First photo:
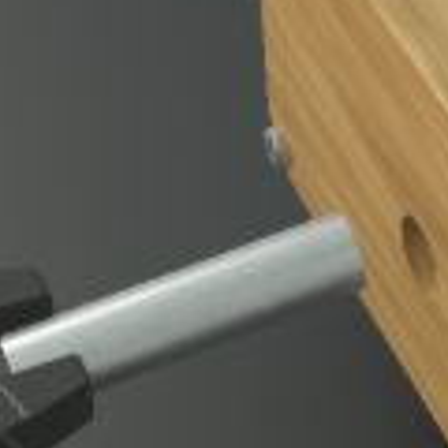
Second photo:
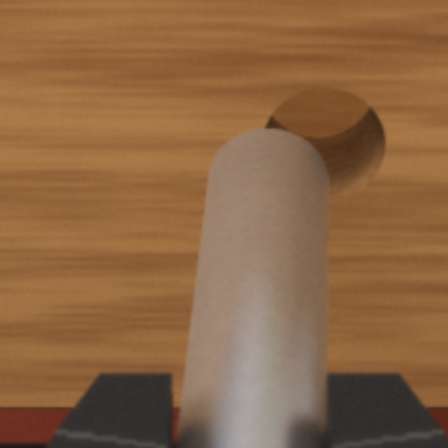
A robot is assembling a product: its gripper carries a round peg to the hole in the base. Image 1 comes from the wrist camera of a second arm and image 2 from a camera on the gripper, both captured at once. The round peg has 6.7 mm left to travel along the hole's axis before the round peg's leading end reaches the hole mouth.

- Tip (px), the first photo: (351, 250)
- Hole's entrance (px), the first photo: (419, 257)
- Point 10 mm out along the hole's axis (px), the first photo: (341, 284)
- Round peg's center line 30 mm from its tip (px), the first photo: (110, 340)
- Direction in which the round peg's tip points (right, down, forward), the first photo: [0.92, -0.34, 0.20]
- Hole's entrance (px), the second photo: (323, 145)
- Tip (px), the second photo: (268, 181)
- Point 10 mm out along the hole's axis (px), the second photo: (328, 195)
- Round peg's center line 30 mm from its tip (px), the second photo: (254, 403)
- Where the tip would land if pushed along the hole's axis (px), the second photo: (267, 148)
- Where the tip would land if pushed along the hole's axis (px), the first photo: (402, 232)
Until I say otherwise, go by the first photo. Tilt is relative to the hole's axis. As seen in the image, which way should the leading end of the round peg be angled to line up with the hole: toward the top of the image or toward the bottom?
bottom
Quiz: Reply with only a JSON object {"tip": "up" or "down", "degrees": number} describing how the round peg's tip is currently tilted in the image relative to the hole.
{"tip": "up", "degrees": 2}
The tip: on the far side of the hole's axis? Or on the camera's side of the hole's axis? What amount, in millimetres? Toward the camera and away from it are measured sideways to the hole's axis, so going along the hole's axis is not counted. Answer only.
Far side, 3.3 mm
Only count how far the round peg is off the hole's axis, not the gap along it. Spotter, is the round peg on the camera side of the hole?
No
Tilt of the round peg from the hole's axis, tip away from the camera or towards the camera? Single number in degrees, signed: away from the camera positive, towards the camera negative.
-6
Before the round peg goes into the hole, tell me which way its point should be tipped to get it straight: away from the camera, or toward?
Away
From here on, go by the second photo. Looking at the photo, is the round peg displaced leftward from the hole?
Yes
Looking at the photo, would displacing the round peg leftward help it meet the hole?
No
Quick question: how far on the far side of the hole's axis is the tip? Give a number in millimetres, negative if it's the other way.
0.0
